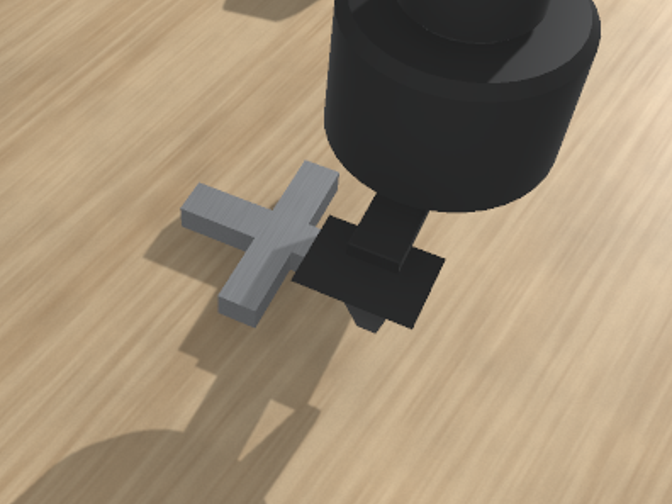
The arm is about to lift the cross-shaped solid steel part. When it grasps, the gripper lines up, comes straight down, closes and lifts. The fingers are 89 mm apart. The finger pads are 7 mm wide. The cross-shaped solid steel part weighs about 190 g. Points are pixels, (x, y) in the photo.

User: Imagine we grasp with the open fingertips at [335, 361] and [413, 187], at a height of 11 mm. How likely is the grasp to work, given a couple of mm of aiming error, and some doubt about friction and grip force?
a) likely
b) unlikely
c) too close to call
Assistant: c
